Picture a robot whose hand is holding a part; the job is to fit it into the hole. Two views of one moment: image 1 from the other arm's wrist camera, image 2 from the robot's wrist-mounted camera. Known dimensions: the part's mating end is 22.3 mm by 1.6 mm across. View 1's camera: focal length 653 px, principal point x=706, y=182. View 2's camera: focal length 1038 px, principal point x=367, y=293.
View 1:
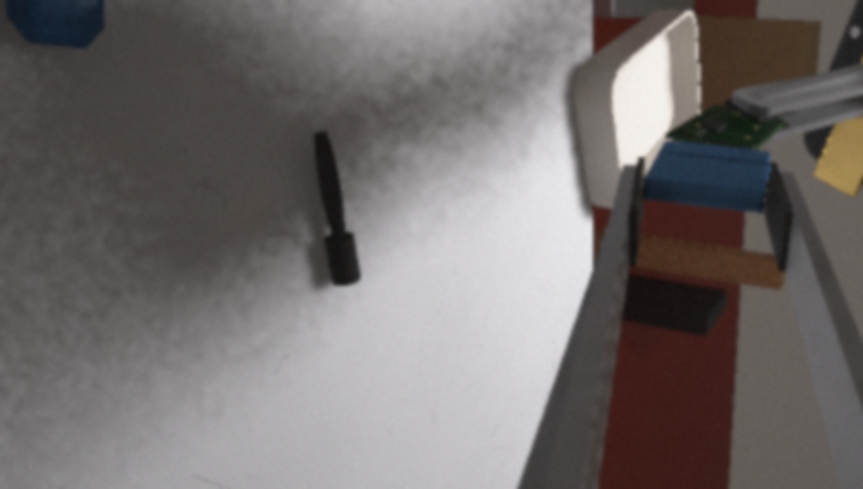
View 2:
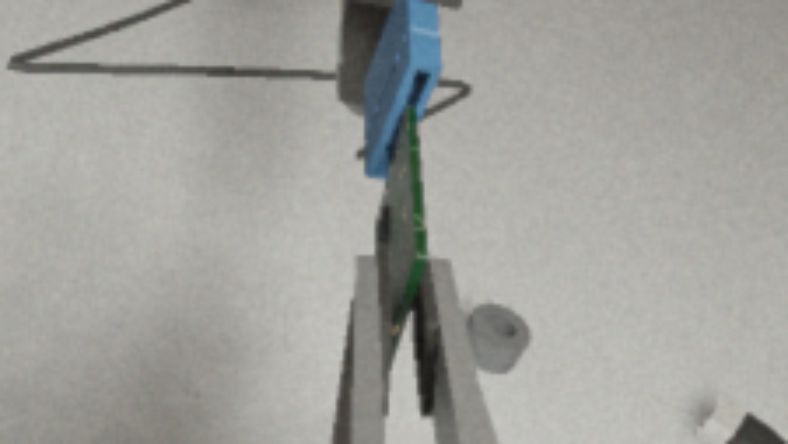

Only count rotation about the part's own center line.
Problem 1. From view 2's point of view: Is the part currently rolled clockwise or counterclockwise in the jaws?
clockwise

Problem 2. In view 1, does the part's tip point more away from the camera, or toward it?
toward

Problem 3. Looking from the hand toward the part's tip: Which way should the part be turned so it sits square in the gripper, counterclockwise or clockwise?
counterclockwise

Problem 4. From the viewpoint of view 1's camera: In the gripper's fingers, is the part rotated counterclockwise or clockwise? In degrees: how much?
11° counterclockwise
